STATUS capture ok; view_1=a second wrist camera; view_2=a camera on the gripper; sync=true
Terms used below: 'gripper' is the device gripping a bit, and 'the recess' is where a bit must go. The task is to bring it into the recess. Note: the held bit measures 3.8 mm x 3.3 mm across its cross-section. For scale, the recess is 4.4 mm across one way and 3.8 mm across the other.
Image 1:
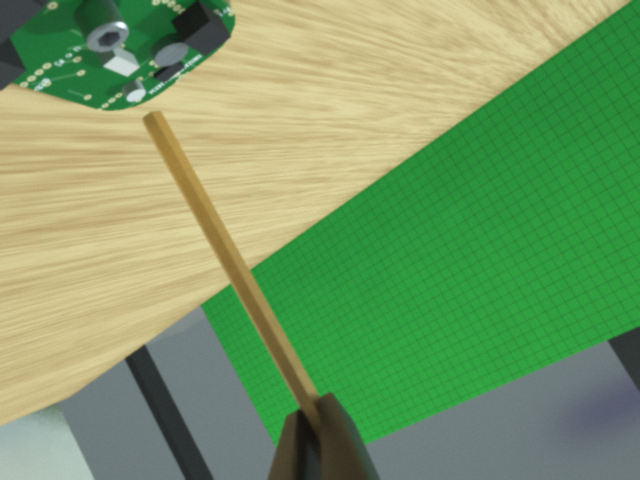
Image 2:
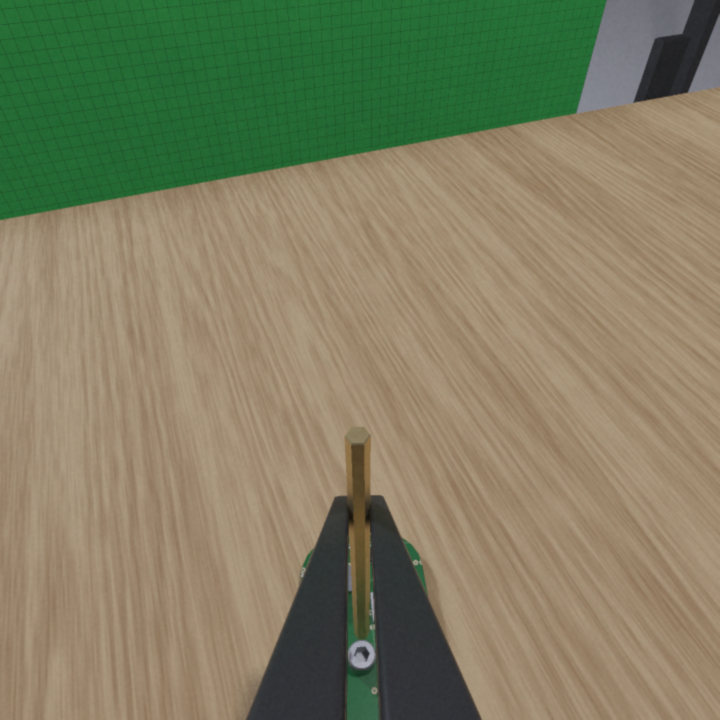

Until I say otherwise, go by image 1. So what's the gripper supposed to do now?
Turn the bit 5° anticlockwise, as seen from its tail end. Then slide it straight in.
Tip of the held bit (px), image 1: (151, 116)
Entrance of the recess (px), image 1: (109, 39)
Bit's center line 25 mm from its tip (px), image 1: (221, 243)
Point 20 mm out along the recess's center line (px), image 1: (162, 137)
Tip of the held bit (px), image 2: (361, 632)
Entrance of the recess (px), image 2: (361, 654)
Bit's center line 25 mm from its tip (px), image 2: (360, 591)
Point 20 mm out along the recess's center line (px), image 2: (361, 628)
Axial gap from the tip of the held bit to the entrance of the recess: 15.5 mm
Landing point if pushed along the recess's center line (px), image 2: (362, 652)
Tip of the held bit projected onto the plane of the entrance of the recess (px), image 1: (110, 40)
